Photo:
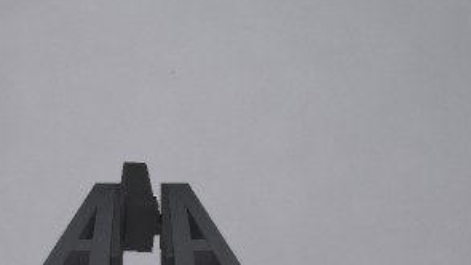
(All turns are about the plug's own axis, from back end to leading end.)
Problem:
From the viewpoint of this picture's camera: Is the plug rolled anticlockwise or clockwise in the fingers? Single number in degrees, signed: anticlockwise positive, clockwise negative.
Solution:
-8
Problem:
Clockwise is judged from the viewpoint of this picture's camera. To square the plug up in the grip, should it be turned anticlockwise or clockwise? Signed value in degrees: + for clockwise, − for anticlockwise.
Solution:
-8
